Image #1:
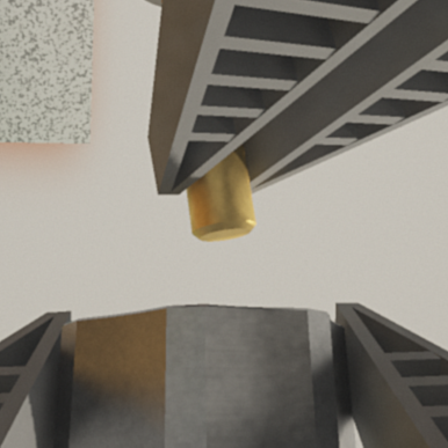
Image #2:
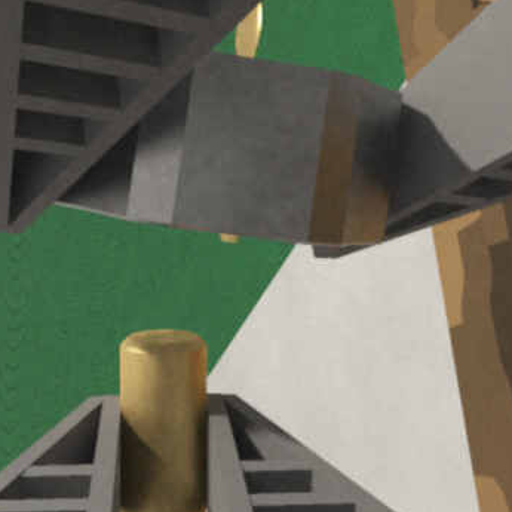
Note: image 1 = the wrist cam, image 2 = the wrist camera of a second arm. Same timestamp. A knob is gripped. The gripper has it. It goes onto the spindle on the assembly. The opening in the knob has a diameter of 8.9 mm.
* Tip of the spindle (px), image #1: (225,235)
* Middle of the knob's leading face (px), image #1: (203,329)
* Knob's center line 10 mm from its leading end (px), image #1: (204,417)
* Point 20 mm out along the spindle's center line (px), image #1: (249,397)
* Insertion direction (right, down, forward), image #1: [-0.16, -0.92, 0.36]
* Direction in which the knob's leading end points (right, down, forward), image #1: [-0.04, -0.90, 0.43]
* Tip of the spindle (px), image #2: (163,336)
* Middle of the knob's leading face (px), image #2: (205,218)
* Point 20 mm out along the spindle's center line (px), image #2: (163,133)
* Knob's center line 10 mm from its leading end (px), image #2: (219,120)
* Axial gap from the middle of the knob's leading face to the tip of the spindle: 11.4 mm
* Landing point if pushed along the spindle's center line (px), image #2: (205,332)
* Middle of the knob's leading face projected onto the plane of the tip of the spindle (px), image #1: (192,239)
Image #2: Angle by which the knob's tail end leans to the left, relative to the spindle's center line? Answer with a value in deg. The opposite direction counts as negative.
-8.1
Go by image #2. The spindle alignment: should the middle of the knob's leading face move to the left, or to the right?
Left
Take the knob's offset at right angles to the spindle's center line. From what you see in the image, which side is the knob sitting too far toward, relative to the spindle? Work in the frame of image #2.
The right
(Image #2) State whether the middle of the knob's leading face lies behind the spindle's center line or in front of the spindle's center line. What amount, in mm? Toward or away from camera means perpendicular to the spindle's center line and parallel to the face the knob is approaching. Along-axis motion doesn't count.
1.5 mm behind
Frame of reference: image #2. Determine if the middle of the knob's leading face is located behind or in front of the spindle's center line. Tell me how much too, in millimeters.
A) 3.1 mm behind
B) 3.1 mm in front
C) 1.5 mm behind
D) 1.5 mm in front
C
